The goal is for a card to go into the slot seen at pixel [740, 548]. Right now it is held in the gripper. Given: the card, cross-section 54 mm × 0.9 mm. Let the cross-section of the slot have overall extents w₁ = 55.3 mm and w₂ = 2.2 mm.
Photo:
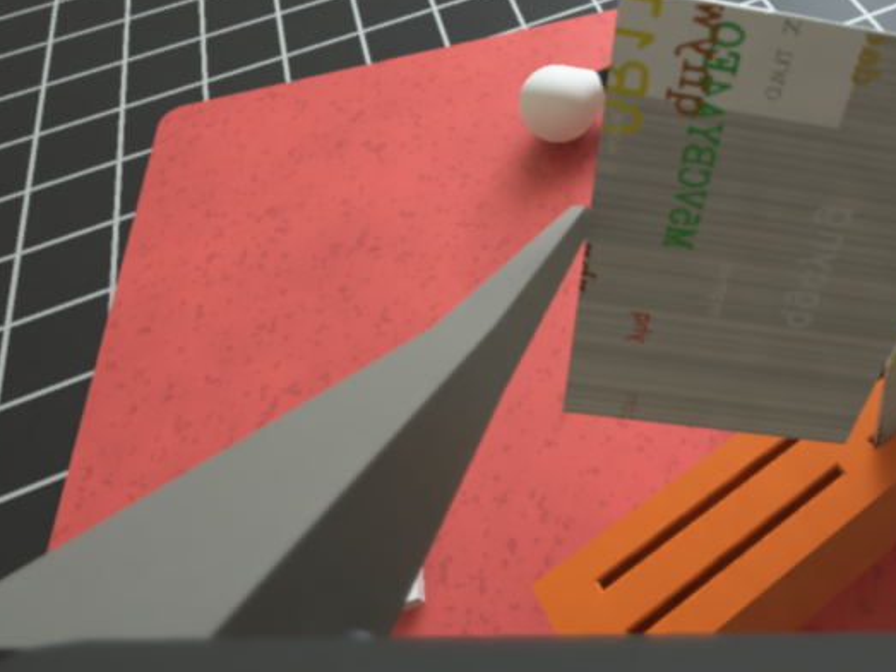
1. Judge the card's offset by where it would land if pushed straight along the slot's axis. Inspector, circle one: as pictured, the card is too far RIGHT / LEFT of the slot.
Left
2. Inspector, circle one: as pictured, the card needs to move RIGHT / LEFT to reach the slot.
Right
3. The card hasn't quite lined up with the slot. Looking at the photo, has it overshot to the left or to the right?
It has overshot to the left.
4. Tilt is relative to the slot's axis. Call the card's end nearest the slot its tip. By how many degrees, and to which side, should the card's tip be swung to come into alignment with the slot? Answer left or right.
18 degrees, right
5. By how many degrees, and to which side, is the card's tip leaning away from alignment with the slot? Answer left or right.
18 degrees, left
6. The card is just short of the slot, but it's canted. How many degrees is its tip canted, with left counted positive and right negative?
+18°
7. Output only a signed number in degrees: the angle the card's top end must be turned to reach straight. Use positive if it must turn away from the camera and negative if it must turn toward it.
-8
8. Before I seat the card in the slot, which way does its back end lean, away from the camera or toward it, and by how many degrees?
Away from the camera, by 8 degrees.
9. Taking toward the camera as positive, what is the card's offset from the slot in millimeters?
-12.4 mm
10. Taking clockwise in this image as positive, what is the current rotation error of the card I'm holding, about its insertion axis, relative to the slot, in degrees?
+36°
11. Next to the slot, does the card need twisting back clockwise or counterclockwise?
counterclockwise
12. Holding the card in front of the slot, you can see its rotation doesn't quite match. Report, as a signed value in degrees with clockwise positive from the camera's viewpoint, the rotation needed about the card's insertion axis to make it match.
-36 degrees
